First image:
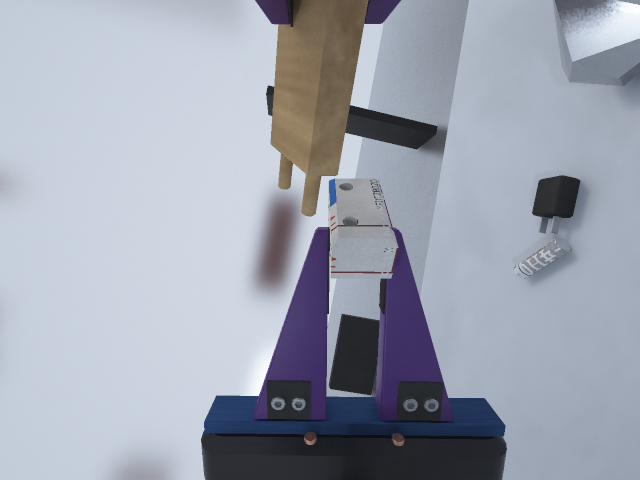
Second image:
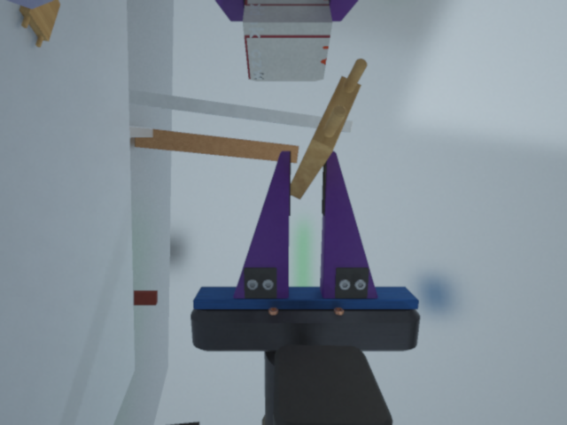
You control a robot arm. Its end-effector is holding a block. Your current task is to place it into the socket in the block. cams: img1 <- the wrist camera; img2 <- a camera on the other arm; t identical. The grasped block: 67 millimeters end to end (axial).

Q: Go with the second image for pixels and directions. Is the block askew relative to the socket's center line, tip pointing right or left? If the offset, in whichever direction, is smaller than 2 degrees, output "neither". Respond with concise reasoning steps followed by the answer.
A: Tip at [351, 85]
50 mm back along its center line: [312, 157]
If it were straight, that would be at [327, 178]
The difference has a component of 17.8 px left
At about 2.06 px/mm, that's 17.8 / 2.06 = 8.6 mm
Its rear end leans asin(8.6 / 50) = 10° that way, so its tip points right
Answer: right
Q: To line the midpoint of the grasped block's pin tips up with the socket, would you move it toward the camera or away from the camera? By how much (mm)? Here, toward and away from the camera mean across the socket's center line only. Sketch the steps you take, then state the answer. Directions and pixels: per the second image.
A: The second image: tip at [351, 85], socket at [296, 43]
The first image: tip at [295, 199], socket at [348, 202]
Let g be the gap along the axis, d the offset away from the second image's camera, and s the offset to the right in the second image
s ≈ 19.3 mm
In the second image it looks 10.9 mm out along the axis: 0.88 g - 0.47 d + 0.05 s = 10.9
In the first image it looks -0.3 mm out along the axis: 0.83 g + 0.53 d - 0.16 s = -0.3
Solving: g = 7.7 mm, d = -6.8 mm
Answer: 6.8 mm away
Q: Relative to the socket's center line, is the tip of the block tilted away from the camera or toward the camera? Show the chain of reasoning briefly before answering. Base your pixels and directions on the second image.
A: Tip at [351, 85]
50 mm back along its center line: [312, 157]
If it were straight, that would be at [327, 178]
The difference has a component of 15.8 px away from the camera
At about 1.6 px/mm, that's 15.8 / 1.6 = 9.9 mm
Its rear end leans asin(9.9 / 50) = 11° that way, so its tip points toward the camera
Answer: toward
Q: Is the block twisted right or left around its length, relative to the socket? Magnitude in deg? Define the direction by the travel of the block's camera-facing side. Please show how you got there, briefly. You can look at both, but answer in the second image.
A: Across its tip, its midline runs from [346, 82] to [357, 87]
Matched to the socket, that would run from [345, 84] to [357, 85]
So it's rolled about 23° left
Answer: 23 degrees left
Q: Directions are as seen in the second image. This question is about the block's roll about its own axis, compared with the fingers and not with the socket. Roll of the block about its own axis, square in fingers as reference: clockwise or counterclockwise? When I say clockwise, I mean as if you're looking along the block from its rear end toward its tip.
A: counterclockwise
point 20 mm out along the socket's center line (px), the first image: [352, 148]
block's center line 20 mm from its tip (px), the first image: [302, 133]
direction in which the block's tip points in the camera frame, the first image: [-0.13, 0.88, 0.46]
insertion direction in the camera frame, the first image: [0.00, 0.76, 0.65]
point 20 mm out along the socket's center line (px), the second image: [293, 97]
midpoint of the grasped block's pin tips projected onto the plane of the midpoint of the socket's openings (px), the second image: [358, 61]
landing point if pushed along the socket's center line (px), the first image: [296, 219]
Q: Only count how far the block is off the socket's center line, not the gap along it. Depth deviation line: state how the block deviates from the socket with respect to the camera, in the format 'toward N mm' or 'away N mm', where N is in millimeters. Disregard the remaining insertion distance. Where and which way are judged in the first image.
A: toward 10.3 mm
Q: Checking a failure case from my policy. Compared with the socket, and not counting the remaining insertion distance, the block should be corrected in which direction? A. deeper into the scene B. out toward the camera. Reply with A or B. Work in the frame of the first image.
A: A
